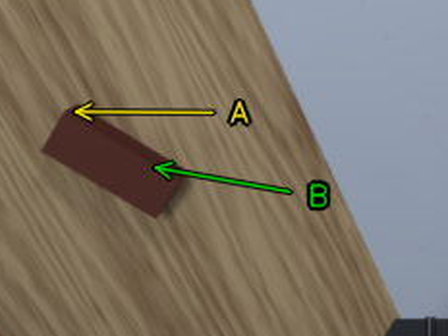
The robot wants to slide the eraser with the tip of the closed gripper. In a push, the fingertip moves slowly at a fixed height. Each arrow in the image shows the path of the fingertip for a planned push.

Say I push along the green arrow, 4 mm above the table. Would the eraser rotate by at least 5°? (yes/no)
no
